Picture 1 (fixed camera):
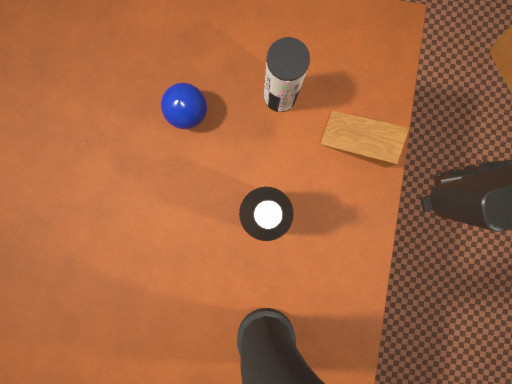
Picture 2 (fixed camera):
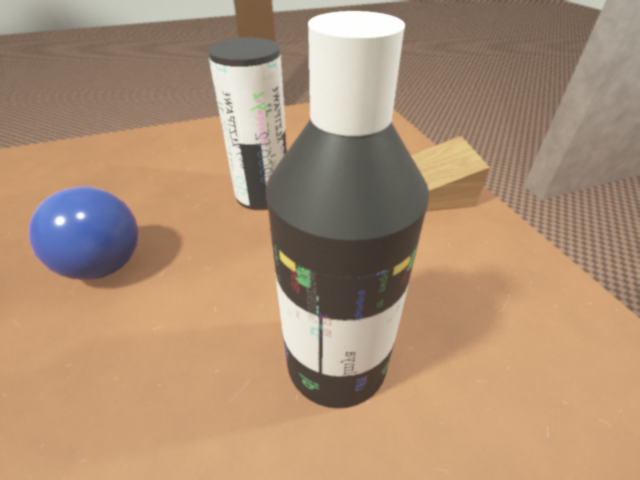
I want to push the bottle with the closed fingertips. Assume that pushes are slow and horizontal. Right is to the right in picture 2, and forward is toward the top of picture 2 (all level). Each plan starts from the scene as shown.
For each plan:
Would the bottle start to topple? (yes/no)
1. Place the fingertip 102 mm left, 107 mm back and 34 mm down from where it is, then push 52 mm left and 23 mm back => yes
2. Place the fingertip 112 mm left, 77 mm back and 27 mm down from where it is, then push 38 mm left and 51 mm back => yes
